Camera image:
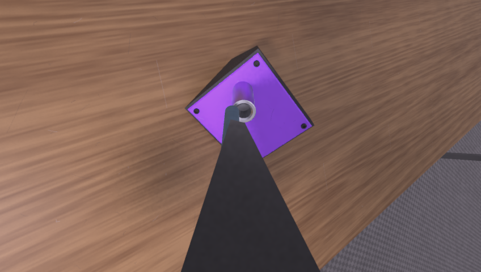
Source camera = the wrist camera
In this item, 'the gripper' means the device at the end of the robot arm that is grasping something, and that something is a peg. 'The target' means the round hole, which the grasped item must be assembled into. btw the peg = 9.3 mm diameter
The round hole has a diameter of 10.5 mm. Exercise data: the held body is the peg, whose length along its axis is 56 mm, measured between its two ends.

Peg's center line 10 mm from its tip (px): (231, 118)
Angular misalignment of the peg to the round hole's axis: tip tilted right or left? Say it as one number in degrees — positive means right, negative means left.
0
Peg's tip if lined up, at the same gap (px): (243, 114)
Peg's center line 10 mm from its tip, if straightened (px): (231, 117)
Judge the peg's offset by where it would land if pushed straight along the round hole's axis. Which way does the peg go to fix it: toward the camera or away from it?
Away from the camera, 2.3 mm.
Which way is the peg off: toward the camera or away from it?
Toward the camera, 2.3 mm.
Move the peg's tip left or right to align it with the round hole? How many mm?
Right, 7.6 mm
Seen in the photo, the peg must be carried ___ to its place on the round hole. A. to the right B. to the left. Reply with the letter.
A
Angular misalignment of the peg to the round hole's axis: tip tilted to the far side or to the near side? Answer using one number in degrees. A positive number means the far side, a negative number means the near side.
-2
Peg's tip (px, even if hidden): (232, 111)
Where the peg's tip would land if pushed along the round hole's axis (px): (232, 108)
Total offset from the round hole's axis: 8.0 mm
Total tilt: 2°
